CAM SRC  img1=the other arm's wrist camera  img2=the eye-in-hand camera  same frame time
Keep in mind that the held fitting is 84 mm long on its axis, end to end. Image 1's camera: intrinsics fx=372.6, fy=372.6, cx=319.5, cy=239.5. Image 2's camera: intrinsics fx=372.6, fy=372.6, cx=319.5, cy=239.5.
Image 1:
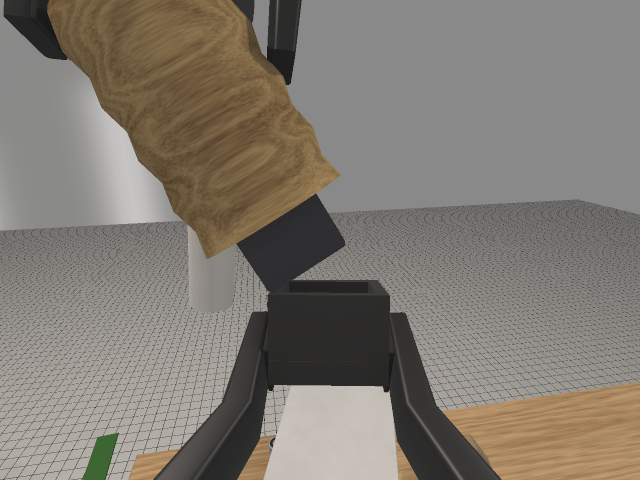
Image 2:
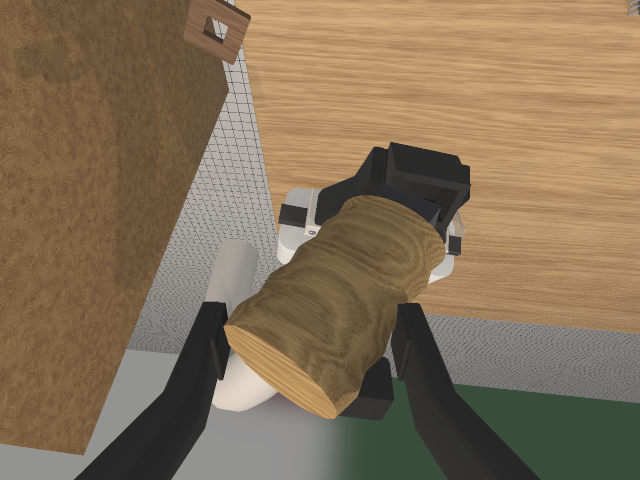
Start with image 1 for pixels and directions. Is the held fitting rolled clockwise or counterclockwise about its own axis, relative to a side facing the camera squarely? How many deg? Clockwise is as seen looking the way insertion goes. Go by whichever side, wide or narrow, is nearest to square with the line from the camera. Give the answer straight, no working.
Counterclockwise, 1°
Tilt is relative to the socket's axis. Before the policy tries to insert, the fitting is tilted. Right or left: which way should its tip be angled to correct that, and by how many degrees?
Left, 31 degrees
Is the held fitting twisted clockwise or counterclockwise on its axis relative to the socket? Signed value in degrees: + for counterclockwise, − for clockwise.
10
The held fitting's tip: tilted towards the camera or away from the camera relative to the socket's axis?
Away
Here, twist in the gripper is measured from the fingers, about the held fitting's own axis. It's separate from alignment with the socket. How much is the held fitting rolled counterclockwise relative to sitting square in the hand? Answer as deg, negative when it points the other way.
1
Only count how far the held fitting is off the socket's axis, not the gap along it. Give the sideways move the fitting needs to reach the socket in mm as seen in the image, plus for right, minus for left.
+6.7 mm
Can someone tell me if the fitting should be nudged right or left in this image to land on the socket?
It should be nudged right.
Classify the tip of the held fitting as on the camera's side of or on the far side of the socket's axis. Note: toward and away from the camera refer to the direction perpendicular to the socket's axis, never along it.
Camera's side
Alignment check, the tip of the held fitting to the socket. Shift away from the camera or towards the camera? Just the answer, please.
Away
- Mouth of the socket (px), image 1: (328, 286)
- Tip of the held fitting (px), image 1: (305, 264)
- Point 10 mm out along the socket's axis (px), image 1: (328, 252)
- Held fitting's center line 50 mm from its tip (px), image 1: (205, 108)
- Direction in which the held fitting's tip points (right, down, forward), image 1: [0.52, 0.84, 0.17]
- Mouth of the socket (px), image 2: (422, 201)
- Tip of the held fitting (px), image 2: (408, 210)
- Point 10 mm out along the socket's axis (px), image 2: (426, 216)
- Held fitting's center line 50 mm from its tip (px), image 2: (342, 290)
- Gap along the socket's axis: 6.7 mm
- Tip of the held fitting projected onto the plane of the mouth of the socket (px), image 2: (406, 200)
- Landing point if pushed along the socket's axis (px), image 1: (305, 287)
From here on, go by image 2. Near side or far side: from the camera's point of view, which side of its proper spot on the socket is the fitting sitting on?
Near side
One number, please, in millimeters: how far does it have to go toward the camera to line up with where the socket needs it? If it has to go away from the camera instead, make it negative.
-2.6 mm
